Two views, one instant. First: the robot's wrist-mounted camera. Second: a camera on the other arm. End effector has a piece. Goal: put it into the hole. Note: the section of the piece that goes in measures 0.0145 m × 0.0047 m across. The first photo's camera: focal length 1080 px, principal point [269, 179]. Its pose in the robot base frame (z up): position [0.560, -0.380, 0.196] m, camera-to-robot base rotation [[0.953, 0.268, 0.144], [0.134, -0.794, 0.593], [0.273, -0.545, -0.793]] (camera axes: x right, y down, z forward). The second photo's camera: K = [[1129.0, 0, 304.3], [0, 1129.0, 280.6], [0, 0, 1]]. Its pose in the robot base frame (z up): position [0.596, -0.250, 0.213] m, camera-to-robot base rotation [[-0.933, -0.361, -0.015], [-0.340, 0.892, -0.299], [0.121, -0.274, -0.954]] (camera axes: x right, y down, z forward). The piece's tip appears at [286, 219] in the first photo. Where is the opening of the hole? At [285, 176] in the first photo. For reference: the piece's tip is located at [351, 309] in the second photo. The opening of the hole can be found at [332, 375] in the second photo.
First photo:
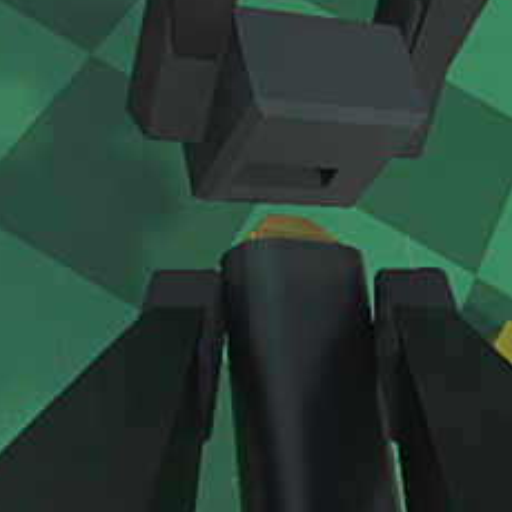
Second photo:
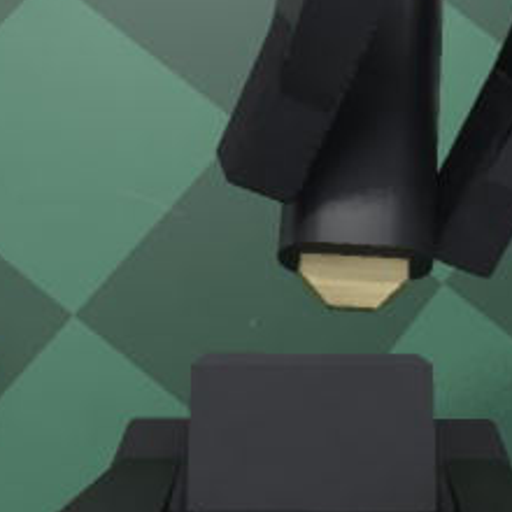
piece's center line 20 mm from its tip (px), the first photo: [302, 351]
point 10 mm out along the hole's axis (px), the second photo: [332, 300]
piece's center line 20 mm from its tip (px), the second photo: [360, 172]
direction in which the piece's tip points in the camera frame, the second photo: [-0.08, 0.93, -0.35]
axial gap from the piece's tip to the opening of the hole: 8.5 mm
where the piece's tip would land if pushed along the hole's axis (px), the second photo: [352, 373]
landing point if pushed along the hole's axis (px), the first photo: [274, 170]
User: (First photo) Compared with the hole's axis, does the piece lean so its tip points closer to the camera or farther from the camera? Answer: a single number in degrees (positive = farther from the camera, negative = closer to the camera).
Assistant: -3
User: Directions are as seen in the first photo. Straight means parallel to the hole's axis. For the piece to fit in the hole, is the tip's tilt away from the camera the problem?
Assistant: No
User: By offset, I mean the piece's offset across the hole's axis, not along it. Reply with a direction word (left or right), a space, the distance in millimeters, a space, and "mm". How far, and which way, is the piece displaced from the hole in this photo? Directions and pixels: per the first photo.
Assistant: left 1.4 mm
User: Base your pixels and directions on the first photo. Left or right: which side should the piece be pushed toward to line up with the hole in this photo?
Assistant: right
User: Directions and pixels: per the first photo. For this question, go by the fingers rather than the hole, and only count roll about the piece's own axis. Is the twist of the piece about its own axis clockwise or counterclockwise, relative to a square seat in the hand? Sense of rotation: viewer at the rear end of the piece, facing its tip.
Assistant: clockwise
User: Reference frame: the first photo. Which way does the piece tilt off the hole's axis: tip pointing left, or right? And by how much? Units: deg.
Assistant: 6 deg right
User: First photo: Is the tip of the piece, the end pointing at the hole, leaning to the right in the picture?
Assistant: Yes
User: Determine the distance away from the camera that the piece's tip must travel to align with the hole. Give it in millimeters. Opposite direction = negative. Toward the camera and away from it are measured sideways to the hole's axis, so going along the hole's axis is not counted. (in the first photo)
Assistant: 2.6
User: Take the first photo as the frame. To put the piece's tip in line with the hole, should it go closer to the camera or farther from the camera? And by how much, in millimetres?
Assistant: 2.6 mm farther
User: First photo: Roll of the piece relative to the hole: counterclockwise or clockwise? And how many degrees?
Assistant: 2 deg clockwise
